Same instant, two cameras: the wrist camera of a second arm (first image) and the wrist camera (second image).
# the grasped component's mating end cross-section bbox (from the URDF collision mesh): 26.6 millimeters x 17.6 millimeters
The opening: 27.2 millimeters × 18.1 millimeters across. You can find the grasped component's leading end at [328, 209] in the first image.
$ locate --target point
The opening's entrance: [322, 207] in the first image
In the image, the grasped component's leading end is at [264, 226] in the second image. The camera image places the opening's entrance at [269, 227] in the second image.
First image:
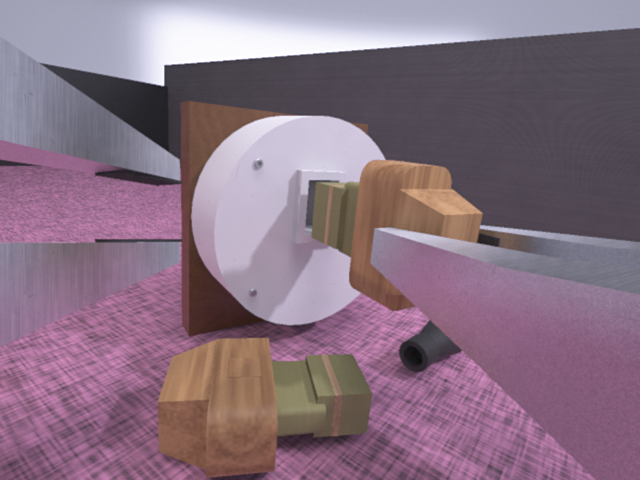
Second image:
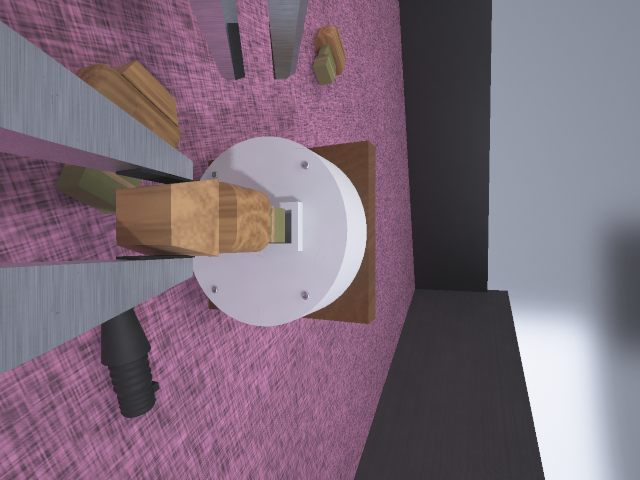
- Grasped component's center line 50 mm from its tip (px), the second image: [195, 220]
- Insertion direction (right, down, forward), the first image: [-0.55, -0.26, 0.79]
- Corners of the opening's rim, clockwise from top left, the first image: [308, 179], [339, 180], [334, 232], [304, 235]
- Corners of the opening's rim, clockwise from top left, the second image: [249, 211], [291, 209], [291, 243], [249, 243]
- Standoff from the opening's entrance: 5.3 mm
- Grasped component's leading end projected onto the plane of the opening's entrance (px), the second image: [269, 226]
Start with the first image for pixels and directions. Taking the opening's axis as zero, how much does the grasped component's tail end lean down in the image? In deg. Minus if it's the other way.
0
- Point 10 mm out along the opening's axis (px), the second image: [259, 226]
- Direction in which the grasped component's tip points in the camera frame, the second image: [0.41, 0.00, 0.91]
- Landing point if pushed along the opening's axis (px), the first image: [321, 207]
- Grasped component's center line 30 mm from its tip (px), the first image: [368, 223]
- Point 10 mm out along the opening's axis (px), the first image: [333, 211]
